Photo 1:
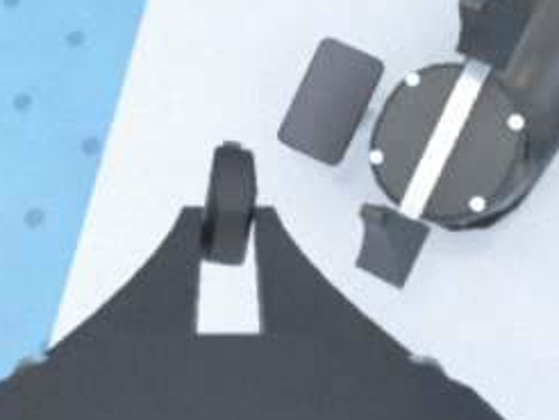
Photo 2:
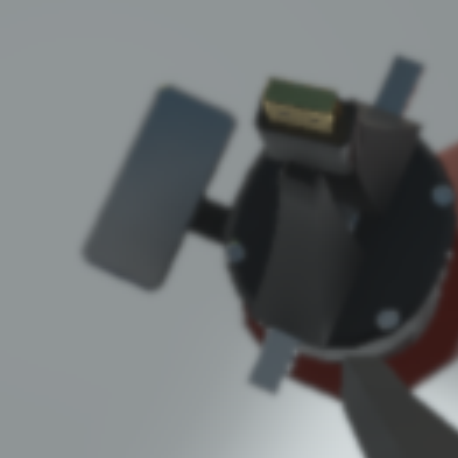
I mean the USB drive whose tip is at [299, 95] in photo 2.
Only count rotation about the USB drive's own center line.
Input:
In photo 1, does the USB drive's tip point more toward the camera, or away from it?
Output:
away
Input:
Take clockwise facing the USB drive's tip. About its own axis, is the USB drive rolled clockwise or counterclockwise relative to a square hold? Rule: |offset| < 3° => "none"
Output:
counterclockwise
